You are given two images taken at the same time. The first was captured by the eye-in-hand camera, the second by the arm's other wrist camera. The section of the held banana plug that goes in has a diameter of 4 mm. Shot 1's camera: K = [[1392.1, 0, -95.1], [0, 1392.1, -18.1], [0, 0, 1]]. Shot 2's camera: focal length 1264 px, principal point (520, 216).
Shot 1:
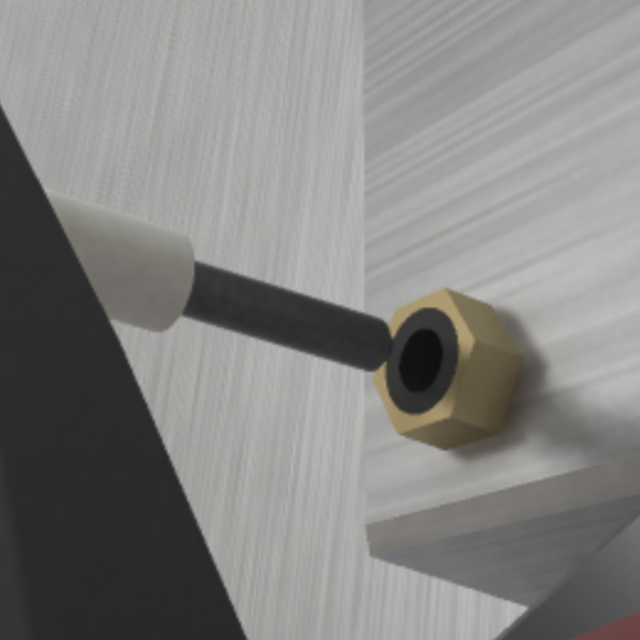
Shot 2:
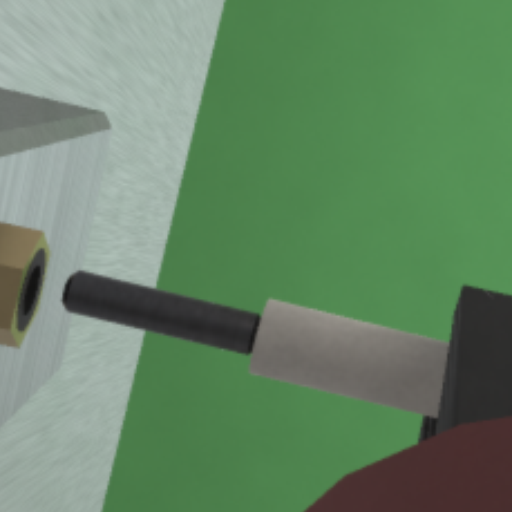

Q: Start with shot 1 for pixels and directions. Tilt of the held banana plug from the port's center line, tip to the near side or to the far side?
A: Far side

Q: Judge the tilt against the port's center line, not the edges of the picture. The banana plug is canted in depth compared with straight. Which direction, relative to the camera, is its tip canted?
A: Away from the camera

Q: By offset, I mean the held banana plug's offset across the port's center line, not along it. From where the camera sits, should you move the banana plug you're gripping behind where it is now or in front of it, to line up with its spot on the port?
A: In front

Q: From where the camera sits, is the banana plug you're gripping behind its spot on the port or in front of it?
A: Behind

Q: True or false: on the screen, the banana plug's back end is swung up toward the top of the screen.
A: False

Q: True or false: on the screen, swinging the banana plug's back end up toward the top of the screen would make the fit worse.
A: False
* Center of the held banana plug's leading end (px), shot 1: (379, 346)
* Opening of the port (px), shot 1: (421, 360)
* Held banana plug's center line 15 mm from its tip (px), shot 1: (203, 292)
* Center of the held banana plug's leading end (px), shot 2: (67, 289)
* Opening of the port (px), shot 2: (31, 290)
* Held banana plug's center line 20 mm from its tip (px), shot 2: (280, 341)
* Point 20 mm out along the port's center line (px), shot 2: (248, 335)
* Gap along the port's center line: 3 mm
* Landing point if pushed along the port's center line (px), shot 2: (33, 282)
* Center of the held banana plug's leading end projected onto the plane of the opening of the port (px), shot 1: (414, 359)

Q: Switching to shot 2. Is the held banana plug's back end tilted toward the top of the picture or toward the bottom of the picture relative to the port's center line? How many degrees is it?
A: Down, 2°

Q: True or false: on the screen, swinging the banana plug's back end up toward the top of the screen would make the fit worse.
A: False
